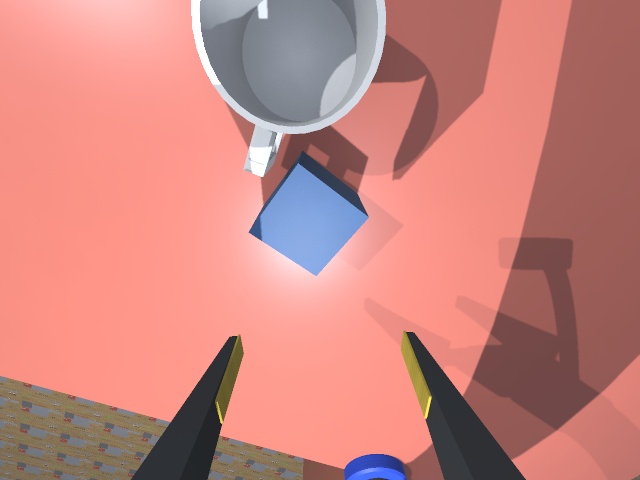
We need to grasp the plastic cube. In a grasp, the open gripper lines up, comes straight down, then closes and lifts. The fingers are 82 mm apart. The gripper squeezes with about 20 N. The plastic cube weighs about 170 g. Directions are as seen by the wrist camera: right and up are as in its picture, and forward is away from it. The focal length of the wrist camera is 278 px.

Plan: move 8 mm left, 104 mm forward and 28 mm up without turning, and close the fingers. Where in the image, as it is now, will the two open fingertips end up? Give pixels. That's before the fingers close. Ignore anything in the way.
(266, 268) and (358, 266)

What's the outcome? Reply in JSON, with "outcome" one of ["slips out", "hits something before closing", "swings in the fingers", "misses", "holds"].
{"outcome": "misses"}
